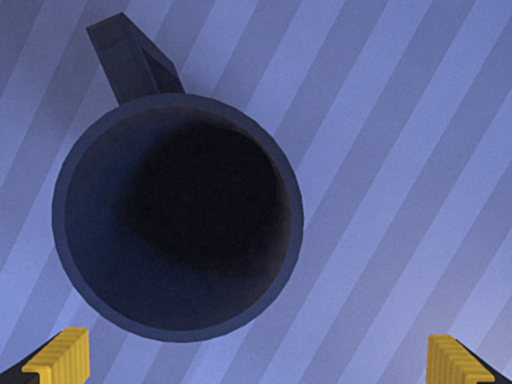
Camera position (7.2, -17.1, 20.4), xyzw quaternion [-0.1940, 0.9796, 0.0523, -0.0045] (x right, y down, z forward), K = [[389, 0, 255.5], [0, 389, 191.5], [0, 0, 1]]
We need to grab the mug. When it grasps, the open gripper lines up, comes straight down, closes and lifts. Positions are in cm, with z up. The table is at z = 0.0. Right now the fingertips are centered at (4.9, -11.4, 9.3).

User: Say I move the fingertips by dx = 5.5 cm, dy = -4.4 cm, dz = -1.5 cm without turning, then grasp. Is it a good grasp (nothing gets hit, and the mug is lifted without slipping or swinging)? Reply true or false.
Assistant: true

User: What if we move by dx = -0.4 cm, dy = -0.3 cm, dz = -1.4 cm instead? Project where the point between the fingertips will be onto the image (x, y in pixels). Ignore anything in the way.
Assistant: (271, 329)

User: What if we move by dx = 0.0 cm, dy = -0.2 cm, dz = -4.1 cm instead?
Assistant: (259, 297)

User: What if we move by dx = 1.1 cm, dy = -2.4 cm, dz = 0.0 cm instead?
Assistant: (254, 269)

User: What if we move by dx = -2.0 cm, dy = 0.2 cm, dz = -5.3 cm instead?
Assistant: (298, 314)

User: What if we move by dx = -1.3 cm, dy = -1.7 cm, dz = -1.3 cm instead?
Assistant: (312, 303)
